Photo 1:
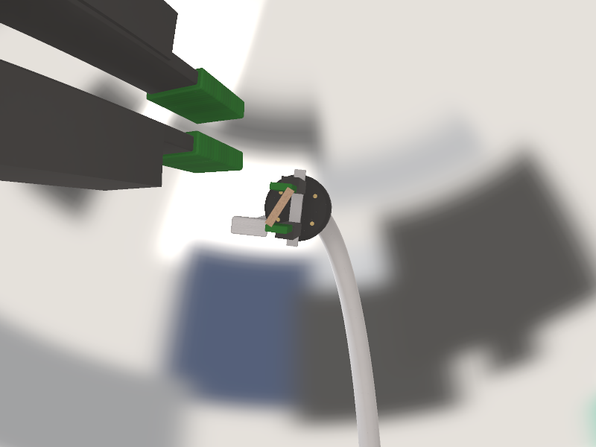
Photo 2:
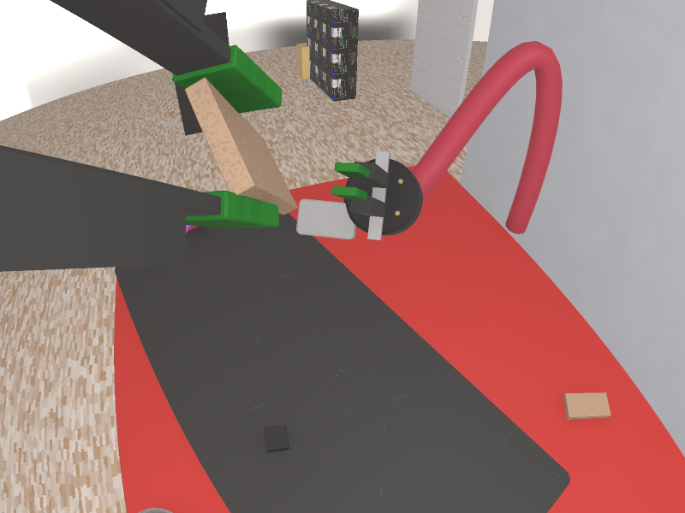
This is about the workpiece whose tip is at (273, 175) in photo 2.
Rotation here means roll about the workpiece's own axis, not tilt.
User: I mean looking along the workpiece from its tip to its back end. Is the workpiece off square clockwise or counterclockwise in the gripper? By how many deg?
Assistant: clockwise, 26 degrees
